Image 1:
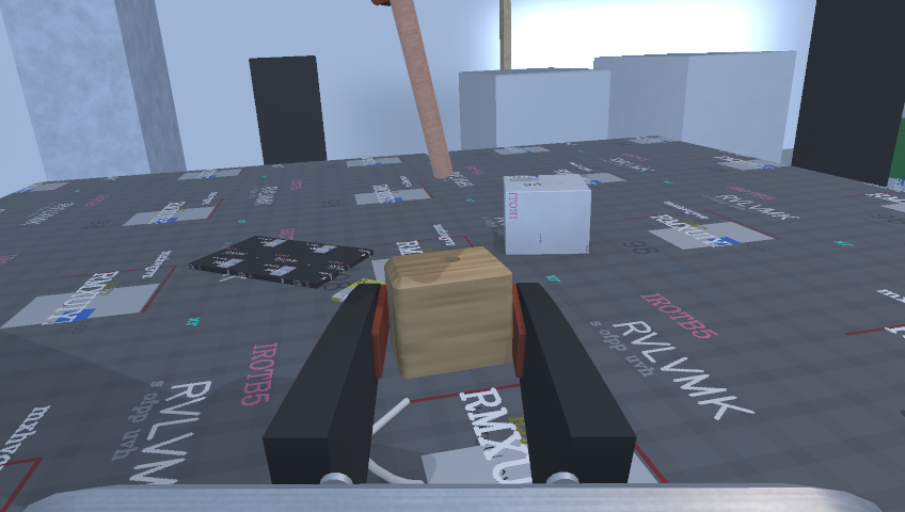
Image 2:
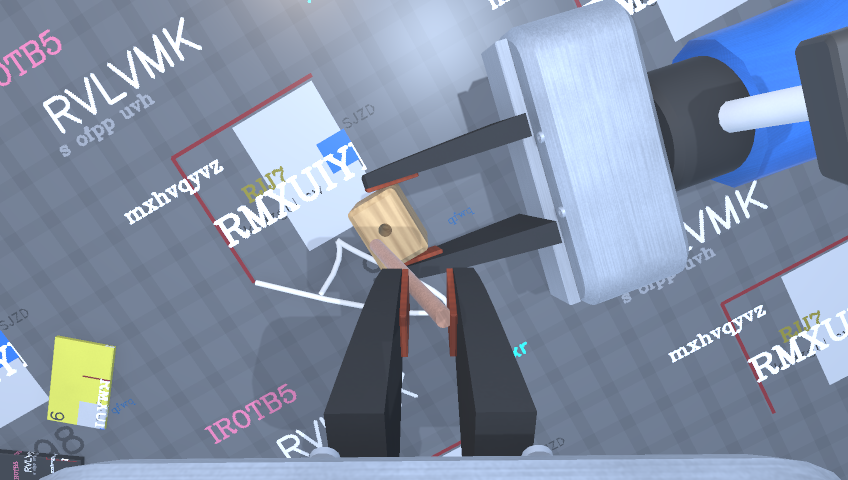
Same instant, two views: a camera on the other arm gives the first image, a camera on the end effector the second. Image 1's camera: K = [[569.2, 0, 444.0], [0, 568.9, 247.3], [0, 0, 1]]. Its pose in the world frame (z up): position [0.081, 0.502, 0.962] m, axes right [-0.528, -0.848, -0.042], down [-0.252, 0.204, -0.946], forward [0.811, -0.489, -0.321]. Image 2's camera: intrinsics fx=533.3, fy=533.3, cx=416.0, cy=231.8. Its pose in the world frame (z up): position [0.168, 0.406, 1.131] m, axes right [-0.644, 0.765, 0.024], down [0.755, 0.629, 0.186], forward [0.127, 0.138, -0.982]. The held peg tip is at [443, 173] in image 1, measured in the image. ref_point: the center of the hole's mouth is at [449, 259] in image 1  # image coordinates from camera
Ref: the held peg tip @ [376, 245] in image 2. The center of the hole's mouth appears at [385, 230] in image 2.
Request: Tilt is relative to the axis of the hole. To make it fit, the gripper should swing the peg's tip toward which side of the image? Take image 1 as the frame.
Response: Left
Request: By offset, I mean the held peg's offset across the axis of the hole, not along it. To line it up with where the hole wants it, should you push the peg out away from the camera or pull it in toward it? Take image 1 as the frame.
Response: Pull in
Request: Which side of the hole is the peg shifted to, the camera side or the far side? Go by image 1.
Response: The far side, 2.0 mm.
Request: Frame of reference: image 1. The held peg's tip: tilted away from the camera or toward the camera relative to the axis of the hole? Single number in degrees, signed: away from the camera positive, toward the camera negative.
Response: 18.1
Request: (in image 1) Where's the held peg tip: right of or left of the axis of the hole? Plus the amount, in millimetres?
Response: Left, 0.4 mm
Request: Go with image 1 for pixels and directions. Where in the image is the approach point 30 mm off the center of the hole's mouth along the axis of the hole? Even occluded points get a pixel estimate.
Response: [443, 147]
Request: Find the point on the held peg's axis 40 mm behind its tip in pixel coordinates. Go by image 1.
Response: [405, 16]
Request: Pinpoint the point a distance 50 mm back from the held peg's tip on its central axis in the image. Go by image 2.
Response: [419, 292]
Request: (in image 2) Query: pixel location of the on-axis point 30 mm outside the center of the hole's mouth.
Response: [379, 247]
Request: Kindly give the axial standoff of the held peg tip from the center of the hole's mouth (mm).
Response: 23.0 mm
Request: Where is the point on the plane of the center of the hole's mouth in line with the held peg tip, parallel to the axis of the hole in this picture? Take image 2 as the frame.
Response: [380, 232]
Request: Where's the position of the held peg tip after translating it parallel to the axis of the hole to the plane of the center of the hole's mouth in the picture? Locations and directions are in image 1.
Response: [448, 257]
